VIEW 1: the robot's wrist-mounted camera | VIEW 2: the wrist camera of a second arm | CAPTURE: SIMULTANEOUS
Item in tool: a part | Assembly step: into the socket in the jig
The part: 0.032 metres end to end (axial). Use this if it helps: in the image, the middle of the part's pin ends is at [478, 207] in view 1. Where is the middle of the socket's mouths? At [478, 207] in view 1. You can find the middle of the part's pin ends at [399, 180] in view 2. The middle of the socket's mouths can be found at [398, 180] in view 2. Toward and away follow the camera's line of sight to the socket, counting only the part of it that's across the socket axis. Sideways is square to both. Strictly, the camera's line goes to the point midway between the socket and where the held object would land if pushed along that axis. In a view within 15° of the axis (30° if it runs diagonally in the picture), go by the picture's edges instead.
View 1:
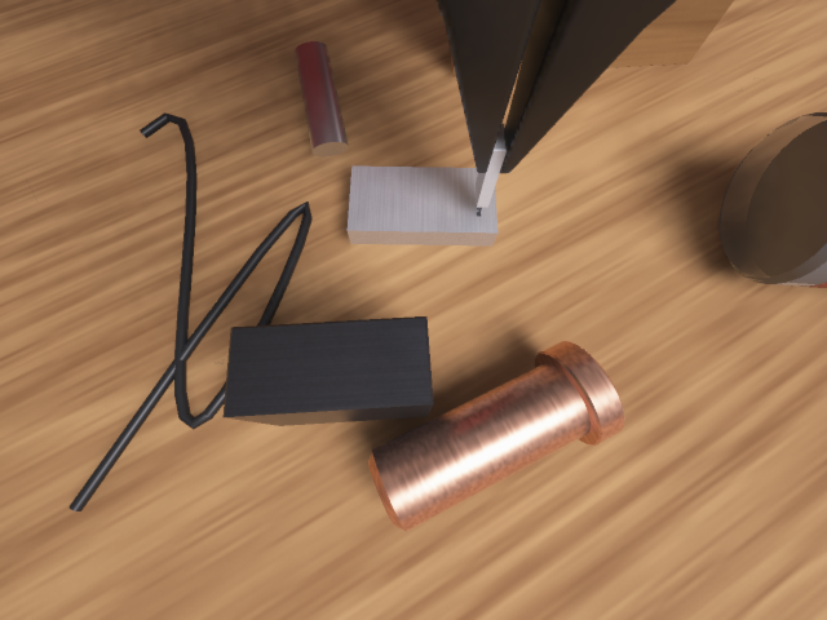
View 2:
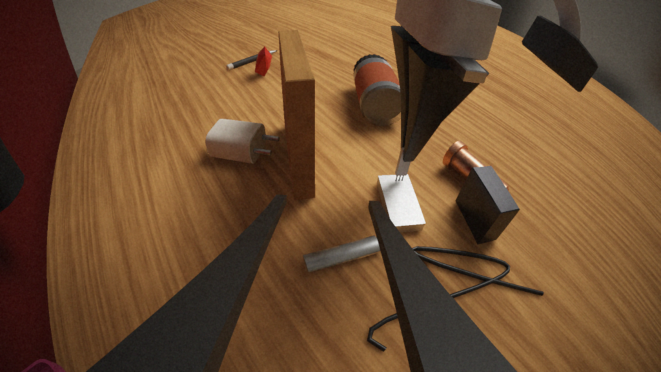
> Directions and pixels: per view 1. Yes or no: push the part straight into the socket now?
Yes. It's lined up and straight, so guide it straight in.
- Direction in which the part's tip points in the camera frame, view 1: [-0.01, 0.32, 0.95]
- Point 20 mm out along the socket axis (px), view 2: [404, 161]
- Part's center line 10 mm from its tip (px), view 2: [401, 170]
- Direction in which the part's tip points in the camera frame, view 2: [-0.02, 0.68, 0.73]
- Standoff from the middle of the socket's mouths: 0.2 mm
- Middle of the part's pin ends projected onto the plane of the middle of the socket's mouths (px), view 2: [399, 180]
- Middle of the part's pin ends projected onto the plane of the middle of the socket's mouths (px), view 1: [478, 207]
